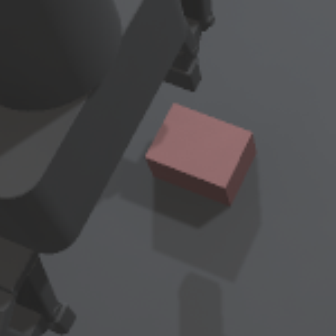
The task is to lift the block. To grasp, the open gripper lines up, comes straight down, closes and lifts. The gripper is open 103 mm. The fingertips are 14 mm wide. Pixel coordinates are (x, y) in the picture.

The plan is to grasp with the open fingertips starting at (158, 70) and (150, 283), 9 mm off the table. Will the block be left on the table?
Yes
